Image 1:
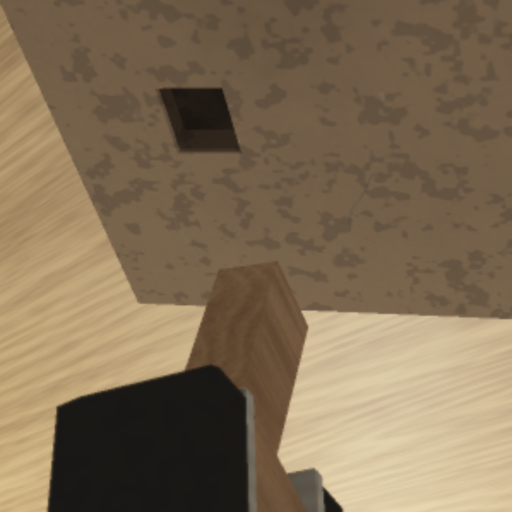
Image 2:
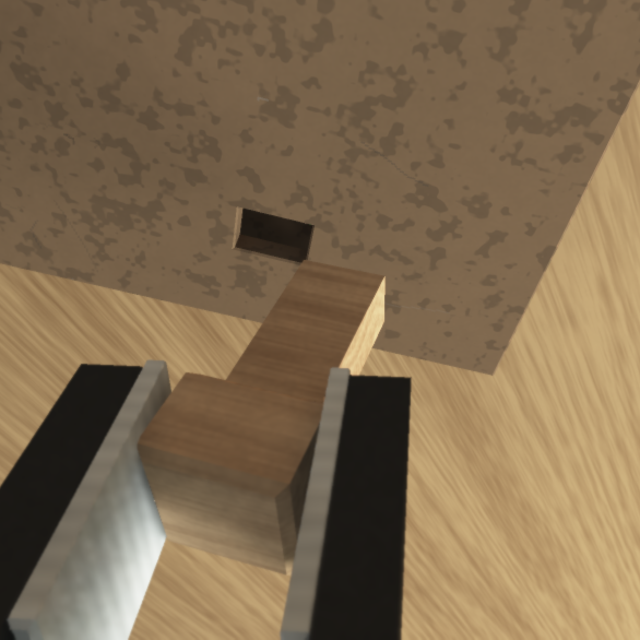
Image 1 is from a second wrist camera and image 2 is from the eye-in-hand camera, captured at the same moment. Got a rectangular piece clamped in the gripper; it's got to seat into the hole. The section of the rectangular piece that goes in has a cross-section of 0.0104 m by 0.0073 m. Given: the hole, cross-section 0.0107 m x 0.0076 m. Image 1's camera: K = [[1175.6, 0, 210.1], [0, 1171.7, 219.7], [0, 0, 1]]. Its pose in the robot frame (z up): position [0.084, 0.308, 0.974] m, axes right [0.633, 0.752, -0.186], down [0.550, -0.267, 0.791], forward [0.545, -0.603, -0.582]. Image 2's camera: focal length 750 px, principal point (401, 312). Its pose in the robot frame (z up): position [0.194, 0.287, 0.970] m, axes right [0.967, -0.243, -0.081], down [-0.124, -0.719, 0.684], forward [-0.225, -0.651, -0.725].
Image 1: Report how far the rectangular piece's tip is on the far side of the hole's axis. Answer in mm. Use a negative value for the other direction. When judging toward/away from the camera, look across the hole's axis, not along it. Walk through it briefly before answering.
Image 1: tip at (264, 298), hole at (199, 121)
Image 2: tip at (344, 290), hole at (272, 237)
Let g be the gap along the axis, d the offset away from image 1's camera, and s the offset to the right in image 1
s ≈ 11.8 mm
In image 1 it looks 17.8 mm out along the axis: 0.76 g + 0.64 d - 0.04 s = 17.8
In image 2 it looks 10.5 mm across the axis (right is positive): 0.98 d + 0.2 s = 10.5
Solving: g = 17.0 mm, d = 8.3 mm
=> 8.3
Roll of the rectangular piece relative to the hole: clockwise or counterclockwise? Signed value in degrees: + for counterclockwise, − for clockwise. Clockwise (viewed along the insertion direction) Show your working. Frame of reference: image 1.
Across its tip, its midline runs from (235, 302) to (293, 294)
Matched to the hole, that would run from (233, 296) to (295, 299)
So it's rolled about 13° counterclockwise
=> 13
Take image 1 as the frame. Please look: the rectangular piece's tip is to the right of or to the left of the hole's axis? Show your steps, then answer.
Tip at (264, 298), hole at (199, 121)
Gap along the axis ≈ 16.9 mm
Pushed straight in, it lands at (285, 184)
Its miss has a component of 97.9 px right
Scale that way ≈ 8.31 px/mm
Offset = 97.9 / 8.31 = 11.8 mm
=> Right
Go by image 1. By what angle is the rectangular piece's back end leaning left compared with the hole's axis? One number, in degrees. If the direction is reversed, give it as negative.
4
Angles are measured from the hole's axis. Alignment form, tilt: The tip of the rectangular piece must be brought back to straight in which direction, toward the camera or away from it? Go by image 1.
The tip must be brought back 11° toward the camera.
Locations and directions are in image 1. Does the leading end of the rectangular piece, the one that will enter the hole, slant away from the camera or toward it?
away
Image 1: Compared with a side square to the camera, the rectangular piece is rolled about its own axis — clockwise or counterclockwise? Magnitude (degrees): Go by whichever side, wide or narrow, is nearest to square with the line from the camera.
32 deg counterclockwise
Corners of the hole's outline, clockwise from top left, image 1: (157, 90), (221, 89), (239, 151), (179, 151)
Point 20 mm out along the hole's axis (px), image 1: (164, 259)
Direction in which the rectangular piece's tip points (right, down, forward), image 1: [0.23, -0.65, 0.73]
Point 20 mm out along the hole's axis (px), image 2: (240, 333)
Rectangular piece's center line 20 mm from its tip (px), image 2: (280, 405)
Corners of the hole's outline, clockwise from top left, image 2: (238, 208), (312, 226), (304, 265), (234, 248)
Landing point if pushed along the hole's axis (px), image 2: (361, 211)
